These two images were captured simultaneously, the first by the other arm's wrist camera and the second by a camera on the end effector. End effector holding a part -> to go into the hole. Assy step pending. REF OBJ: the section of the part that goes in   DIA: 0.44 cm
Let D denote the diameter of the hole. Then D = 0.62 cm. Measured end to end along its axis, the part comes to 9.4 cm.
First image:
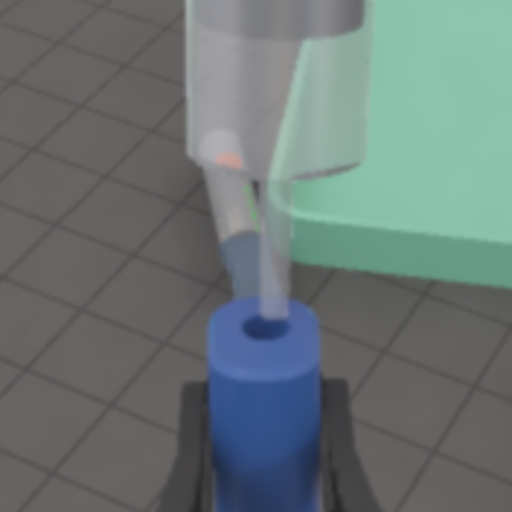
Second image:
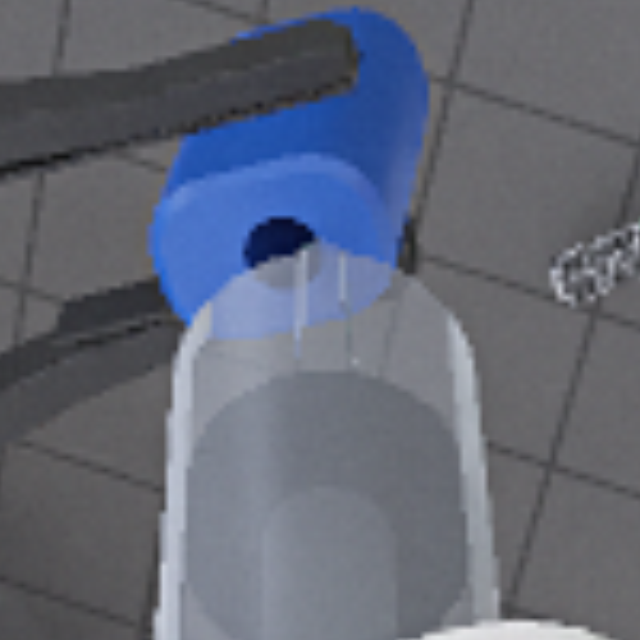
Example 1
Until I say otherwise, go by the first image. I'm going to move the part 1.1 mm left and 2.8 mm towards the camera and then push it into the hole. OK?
Not yet. Tilt the part's back end 2° left and 7° towards the camera, pivoting on its tip. Then make that move, and guide it straight in.
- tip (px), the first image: x=273, y=313
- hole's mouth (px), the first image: x=265, y=327
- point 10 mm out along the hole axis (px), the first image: x=264, y=257
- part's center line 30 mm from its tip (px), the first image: x=278, y=80
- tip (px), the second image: x=322, y=261
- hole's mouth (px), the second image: x=284, y=254
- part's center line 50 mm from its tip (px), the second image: x=328, y=596
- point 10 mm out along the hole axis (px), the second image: x=268, y=311
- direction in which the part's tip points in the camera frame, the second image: [-0.02, -0.55, 0.83]
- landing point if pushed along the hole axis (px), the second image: x=322, y=259
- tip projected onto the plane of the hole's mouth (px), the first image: x=273, y=315
